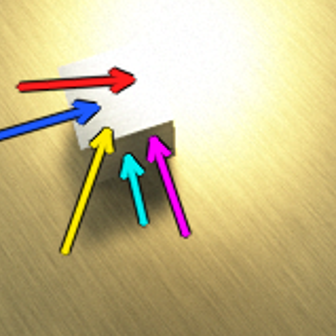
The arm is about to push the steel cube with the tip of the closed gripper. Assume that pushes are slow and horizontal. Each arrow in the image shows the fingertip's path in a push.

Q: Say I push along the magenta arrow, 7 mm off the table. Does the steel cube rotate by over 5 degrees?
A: Yes
